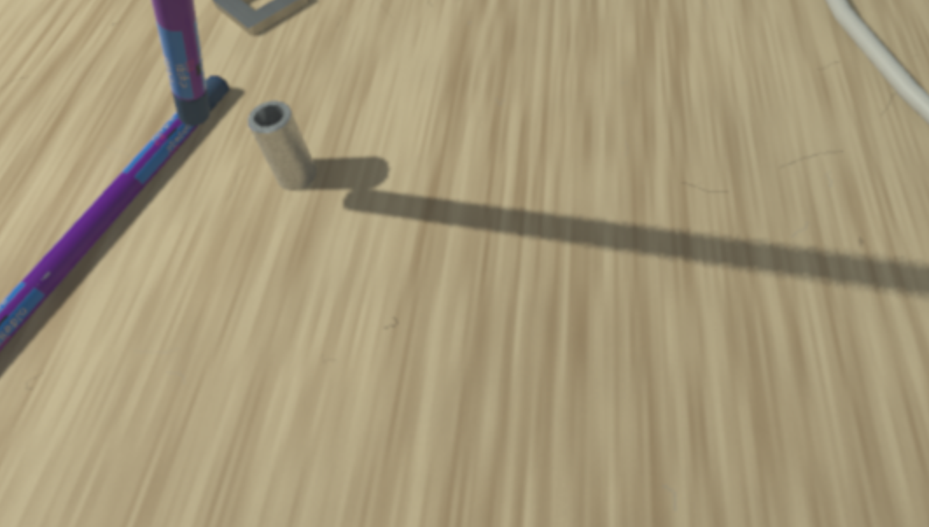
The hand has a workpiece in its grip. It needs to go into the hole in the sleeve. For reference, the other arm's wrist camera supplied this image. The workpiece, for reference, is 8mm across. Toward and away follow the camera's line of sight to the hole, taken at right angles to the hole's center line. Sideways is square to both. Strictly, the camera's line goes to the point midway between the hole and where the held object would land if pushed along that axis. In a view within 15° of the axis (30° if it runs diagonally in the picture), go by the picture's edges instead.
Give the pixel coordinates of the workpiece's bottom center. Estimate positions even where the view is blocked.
[194, 114]

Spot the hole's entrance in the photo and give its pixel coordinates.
[268, 115]

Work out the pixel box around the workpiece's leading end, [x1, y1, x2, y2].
[181, 104, 206, 124]

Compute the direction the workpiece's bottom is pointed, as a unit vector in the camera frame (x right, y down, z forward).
[-0.30, 0.43, 0.85]

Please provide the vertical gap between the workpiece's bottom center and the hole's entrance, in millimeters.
11.6 mm

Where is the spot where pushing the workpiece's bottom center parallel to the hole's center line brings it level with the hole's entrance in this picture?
[210, 142]

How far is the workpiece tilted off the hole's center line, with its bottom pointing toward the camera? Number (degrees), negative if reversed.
-21.9

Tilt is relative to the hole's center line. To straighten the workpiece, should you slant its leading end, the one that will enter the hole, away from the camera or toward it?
toward
